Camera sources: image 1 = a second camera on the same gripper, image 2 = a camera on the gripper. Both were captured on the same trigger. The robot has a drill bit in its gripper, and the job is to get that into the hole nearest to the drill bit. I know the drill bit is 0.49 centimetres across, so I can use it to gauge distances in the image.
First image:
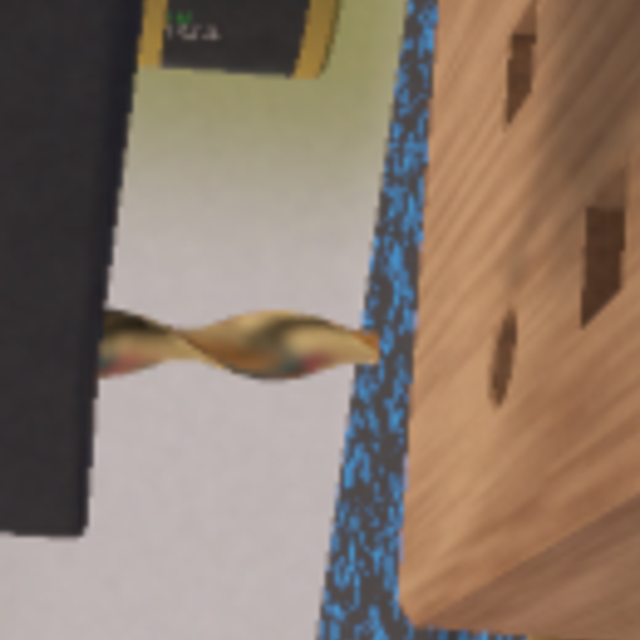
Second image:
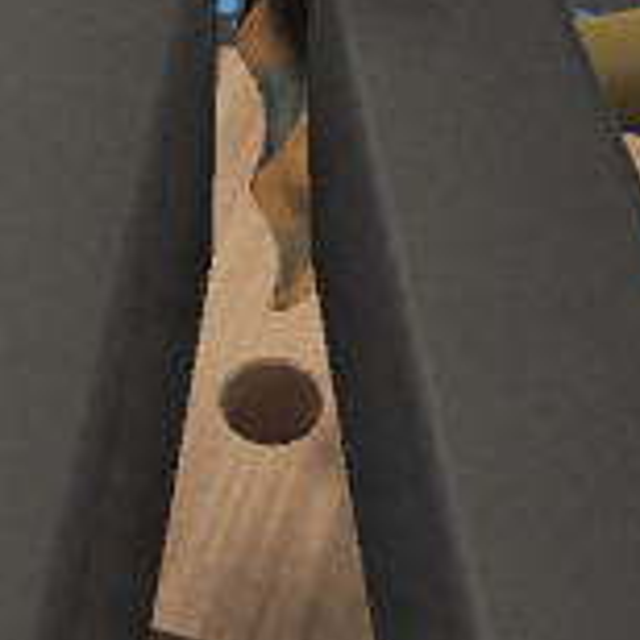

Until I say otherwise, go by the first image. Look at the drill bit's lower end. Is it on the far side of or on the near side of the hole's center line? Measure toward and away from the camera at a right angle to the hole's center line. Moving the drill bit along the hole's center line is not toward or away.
Far side
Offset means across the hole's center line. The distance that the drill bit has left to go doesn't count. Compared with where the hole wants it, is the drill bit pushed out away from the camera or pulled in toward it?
Pushed out
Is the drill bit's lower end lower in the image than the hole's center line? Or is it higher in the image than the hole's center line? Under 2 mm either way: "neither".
neither
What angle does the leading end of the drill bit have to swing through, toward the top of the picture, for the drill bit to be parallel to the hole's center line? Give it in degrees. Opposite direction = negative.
-4
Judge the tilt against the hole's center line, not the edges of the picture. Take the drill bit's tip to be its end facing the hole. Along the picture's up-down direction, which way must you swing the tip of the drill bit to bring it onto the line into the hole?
Downward
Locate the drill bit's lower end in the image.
[373, 347]
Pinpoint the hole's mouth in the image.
[501, 356]
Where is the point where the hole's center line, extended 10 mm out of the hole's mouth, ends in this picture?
[352, 343]
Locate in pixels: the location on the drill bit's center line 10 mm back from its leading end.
[226, 345]
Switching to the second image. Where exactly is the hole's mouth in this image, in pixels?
[272, 400]
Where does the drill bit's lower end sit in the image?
[297, 288]
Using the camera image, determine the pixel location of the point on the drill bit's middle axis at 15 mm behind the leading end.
[282, 117]
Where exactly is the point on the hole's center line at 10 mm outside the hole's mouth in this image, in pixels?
[272, 299]
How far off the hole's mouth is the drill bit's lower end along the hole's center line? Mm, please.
8 mm
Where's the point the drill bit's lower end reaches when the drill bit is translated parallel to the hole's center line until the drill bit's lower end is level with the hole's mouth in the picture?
[295, 370]
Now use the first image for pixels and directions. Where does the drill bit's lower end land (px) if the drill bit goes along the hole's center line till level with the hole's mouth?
[491, 357]
